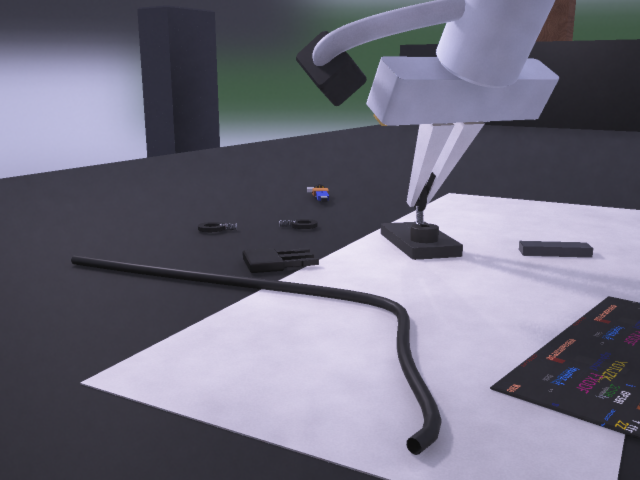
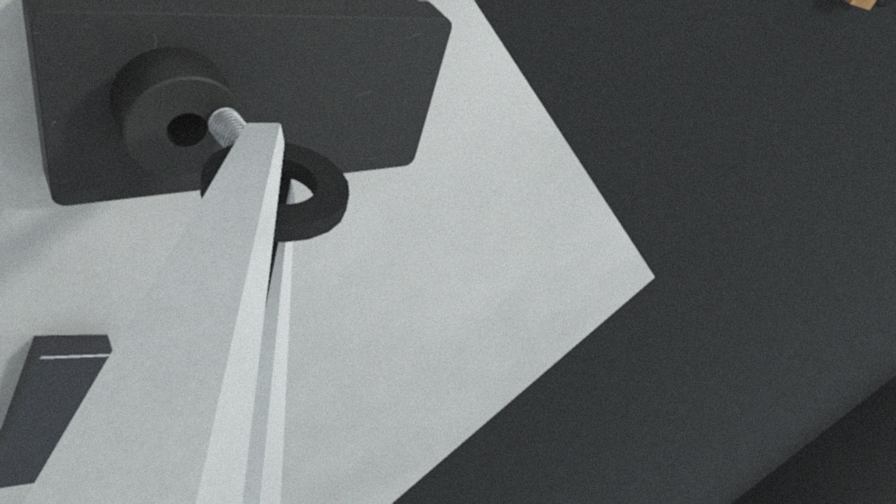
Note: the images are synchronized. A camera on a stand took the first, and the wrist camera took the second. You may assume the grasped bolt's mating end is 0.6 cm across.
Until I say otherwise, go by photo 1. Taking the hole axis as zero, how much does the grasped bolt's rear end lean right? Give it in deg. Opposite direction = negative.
-3
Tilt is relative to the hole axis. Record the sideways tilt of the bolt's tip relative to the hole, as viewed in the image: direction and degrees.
Right, 3°
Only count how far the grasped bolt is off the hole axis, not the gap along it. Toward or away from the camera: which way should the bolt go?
Toward the camera
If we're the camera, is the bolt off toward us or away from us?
away from us
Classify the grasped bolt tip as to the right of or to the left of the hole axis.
left
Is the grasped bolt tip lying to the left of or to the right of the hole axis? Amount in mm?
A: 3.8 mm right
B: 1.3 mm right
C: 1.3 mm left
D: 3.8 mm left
D
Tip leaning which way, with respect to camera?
Toward the camera.
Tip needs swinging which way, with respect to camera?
Away from the camera.
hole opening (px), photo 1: [424, 226]
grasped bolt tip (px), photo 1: [419, 223]
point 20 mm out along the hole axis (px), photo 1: [426, 199]
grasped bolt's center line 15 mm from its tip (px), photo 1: [419, 204]
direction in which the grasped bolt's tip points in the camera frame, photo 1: [0.05, 0.98, 0.17]
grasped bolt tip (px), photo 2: [223, 121]
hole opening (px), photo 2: [187, 130]
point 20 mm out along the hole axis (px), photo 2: [223, 199]
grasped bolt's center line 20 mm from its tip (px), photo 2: [272, 184]
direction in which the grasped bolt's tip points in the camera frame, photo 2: [-0.58, -0.62, 0.53]
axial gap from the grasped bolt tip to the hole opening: 0.4 mm
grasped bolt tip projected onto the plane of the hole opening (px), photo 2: [222, 120]
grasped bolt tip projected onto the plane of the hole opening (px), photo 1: [419, 224]
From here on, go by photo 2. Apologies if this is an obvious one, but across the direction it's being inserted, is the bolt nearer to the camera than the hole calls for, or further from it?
further
